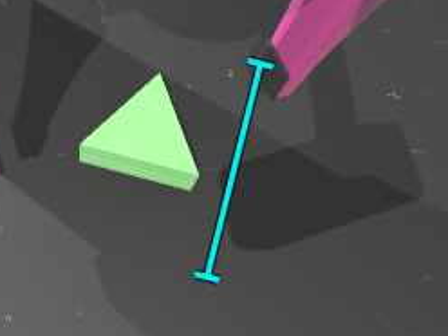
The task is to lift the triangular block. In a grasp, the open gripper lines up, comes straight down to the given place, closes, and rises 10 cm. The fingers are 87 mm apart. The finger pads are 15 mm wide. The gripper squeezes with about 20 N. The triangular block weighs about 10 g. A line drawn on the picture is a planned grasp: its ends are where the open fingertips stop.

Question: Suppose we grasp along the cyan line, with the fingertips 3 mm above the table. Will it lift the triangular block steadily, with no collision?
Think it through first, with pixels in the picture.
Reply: Open fingertips: [206, 277] and [260, 63]
Way in: clear.
Between the pads: nothing. They close 5 mm to the side of it.
Answer: No.
